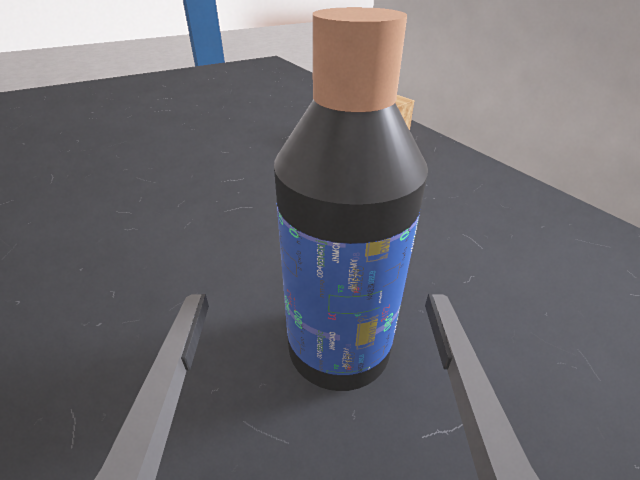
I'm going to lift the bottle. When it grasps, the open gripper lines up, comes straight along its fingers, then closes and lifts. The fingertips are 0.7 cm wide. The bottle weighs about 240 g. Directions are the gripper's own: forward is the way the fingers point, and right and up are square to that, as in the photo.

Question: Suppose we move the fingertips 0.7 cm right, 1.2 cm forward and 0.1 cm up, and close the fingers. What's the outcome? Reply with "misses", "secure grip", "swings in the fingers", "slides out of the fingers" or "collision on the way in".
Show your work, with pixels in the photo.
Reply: Open fingertips: (233, 274) and (438, 274)
Their height above the table: 7.9 cm
Way in: clear.
The fingers overlap it by 0.4 cm from their tips.
They meet a corner or a slope.
That's too steep for friction to hold.
Answer: slides out of the fingers

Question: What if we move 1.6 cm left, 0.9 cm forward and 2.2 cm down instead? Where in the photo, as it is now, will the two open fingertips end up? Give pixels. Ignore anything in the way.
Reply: (183, 318) and (373, 317)

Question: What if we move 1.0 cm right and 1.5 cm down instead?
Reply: (240, 326) and (444, 326)
